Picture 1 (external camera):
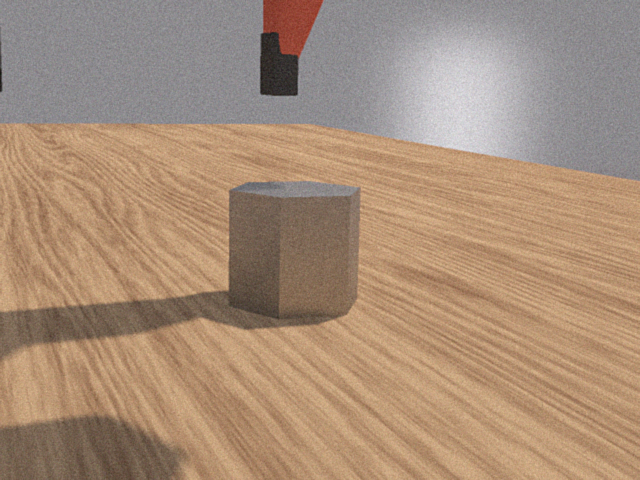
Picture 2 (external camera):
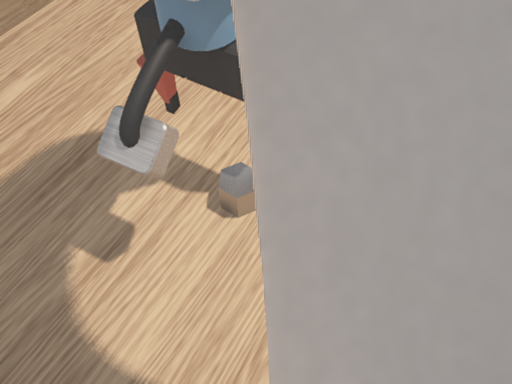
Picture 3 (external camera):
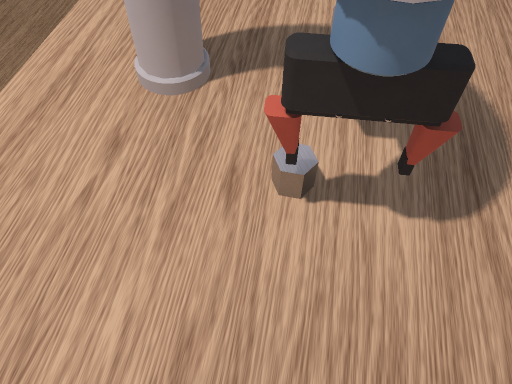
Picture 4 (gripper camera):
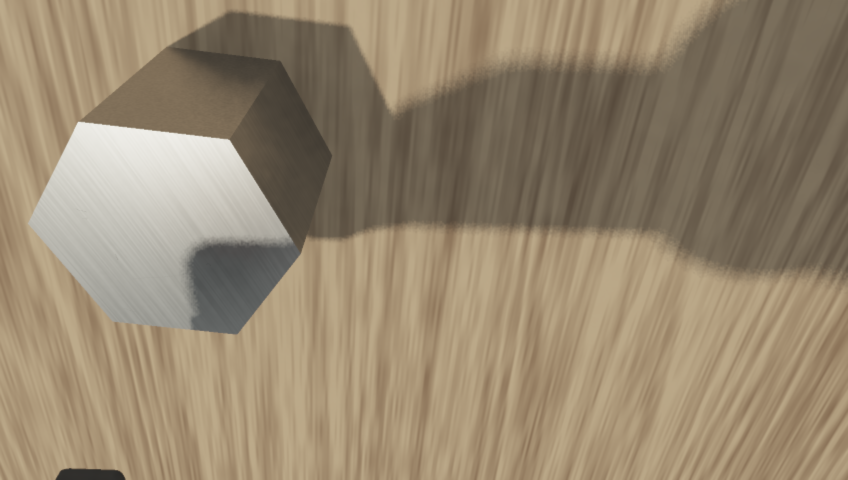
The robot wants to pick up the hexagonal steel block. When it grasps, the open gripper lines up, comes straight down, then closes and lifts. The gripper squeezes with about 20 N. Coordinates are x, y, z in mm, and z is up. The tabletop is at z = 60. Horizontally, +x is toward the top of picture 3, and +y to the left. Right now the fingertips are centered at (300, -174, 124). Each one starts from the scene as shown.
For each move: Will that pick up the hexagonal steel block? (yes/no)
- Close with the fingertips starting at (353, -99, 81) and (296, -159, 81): yes
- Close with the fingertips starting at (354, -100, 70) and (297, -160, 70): yes
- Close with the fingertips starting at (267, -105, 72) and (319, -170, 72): no
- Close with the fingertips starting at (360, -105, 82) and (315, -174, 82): yes
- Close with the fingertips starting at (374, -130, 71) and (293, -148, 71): yes
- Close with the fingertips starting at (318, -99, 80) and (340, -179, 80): yes
